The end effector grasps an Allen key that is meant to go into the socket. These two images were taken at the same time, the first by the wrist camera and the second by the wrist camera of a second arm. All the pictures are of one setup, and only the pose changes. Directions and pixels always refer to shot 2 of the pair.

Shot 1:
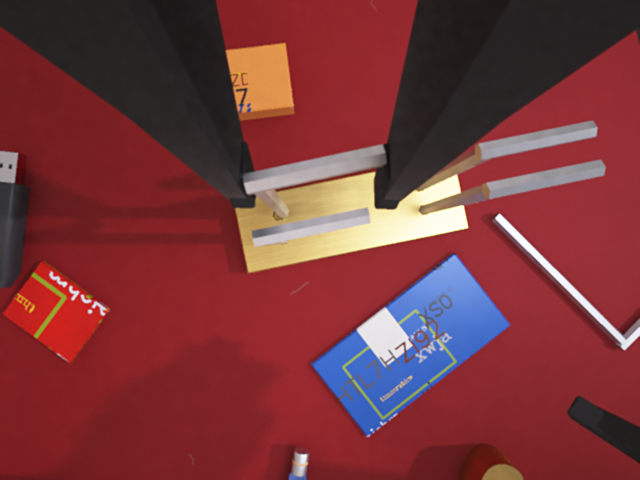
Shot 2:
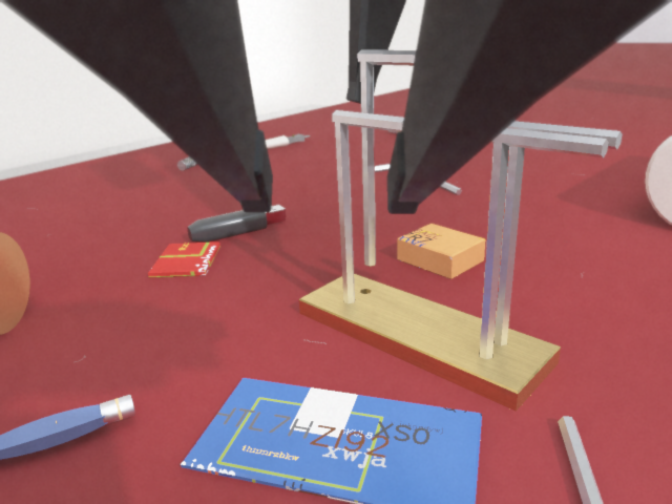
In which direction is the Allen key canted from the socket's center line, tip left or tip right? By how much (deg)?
0°
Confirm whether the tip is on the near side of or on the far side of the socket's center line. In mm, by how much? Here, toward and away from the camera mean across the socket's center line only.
1.9 mm to the near side
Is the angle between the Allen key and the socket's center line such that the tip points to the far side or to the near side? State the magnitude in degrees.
0°
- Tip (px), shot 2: [370, 264]
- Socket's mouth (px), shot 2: [365, 291]
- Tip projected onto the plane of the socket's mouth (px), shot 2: [371, 293]
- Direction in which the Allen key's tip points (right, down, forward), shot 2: [0.04, 0.92, 0.40]

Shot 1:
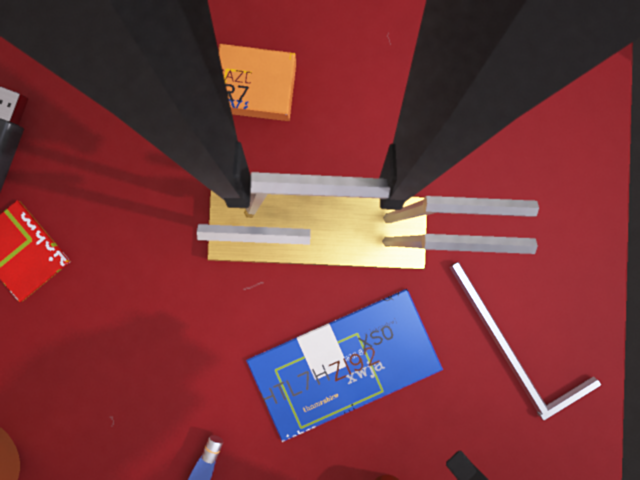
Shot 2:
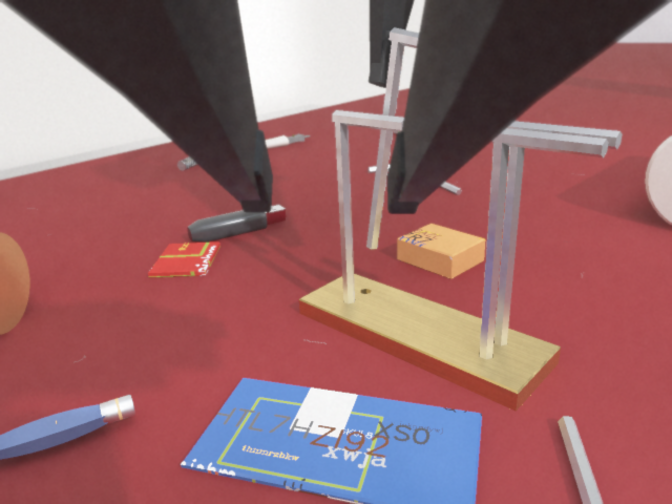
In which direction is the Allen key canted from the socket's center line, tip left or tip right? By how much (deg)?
8° left
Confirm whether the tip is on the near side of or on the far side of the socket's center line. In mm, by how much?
2.2 mm to the near side
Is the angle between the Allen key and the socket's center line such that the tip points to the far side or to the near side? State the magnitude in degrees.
6° to the far side
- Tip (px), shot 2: [371, 246]
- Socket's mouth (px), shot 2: [365, 291]
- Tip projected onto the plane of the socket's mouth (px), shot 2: [373, 293]
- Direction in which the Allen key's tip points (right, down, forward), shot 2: [-0.08, 0.86, 0.50]

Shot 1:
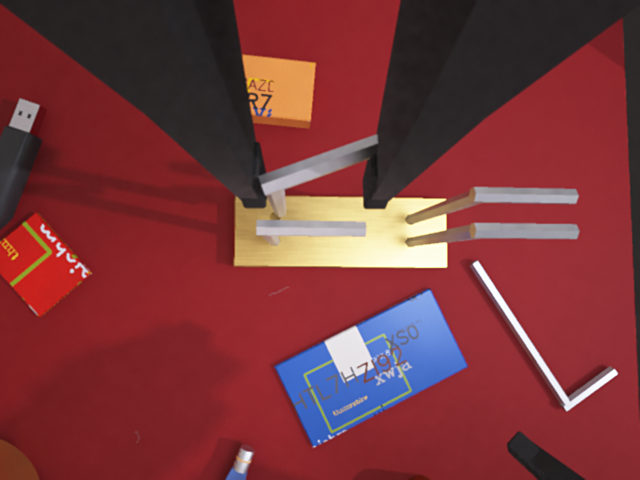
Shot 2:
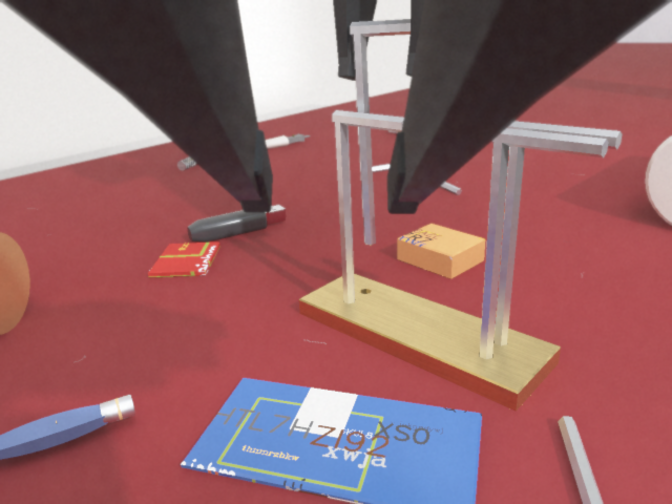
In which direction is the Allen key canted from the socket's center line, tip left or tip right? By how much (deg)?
1° right
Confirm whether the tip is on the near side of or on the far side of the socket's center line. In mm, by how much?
1.6 mm to the near side
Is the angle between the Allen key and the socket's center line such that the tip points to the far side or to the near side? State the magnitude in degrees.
2° to the far side
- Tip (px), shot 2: [370, 242]
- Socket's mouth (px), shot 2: [365, 291]
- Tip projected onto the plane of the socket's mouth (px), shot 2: [371, 293]
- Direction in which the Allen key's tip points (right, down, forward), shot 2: [0.07, 0.90, 0.43]

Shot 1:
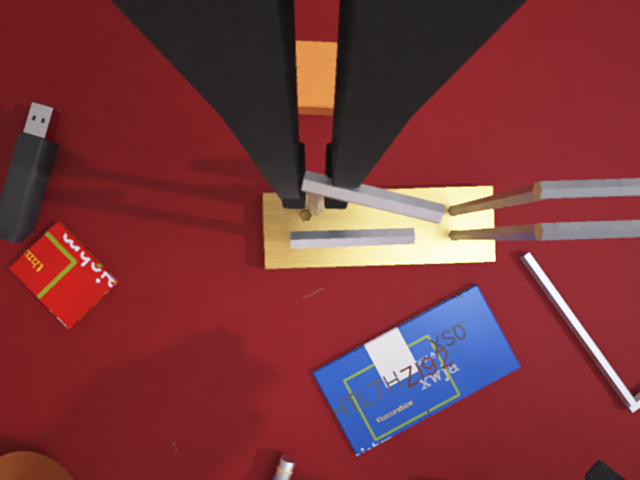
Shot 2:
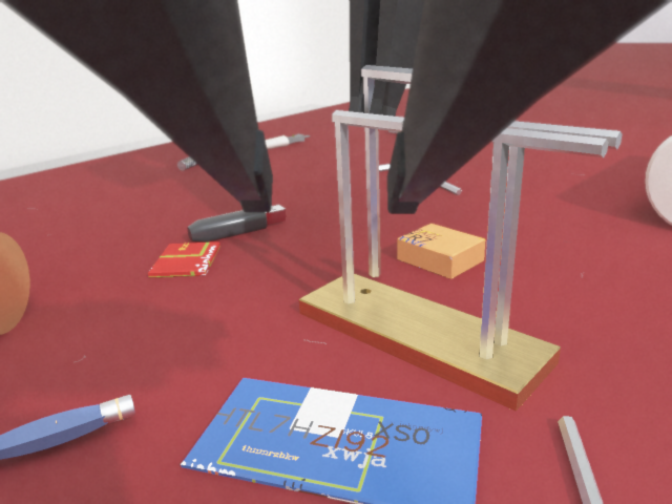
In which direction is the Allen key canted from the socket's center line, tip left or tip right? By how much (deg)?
0°
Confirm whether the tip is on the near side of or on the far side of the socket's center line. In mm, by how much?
1.5 mm to the near side
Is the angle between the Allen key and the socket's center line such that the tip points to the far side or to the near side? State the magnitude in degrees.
0°
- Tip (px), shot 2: [374, 274]
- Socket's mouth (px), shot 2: [365, 291]
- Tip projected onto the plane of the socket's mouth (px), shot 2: [375, 293]
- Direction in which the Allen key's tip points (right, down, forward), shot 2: [0.05, 0.92, 0.40]

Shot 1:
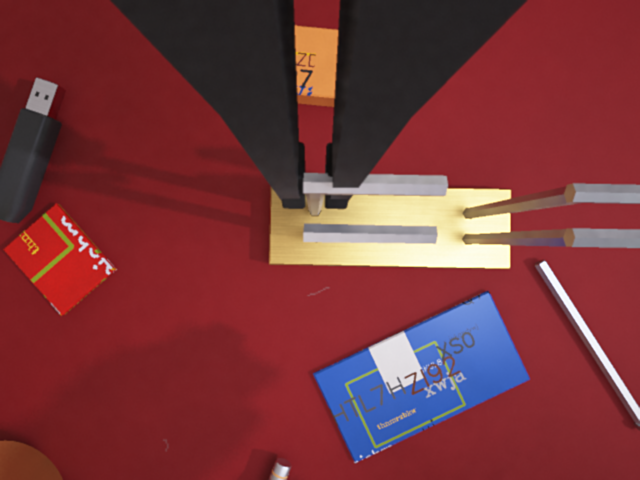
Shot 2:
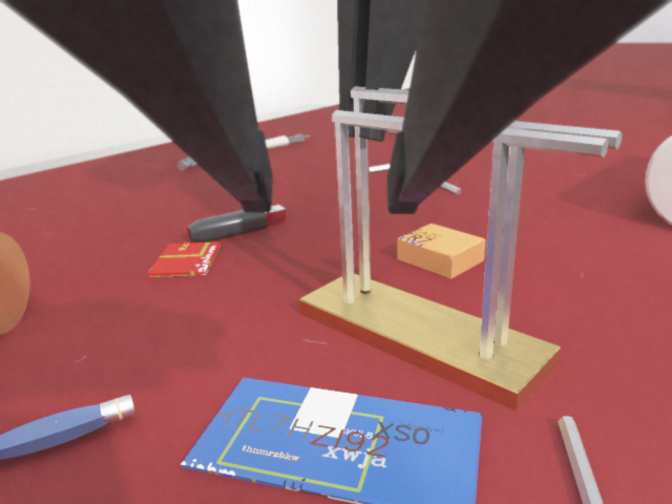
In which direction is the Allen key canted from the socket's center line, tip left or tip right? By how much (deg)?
0°
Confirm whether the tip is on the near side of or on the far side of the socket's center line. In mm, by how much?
0.1 mm to the far side
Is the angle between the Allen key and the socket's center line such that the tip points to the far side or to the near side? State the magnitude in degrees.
0°
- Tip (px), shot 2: [365, 289]
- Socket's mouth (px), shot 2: [365, 291]
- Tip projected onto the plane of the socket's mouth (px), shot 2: [365, 291]
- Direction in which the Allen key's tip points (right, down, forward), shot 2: [0.05, 0.91, 0.40]
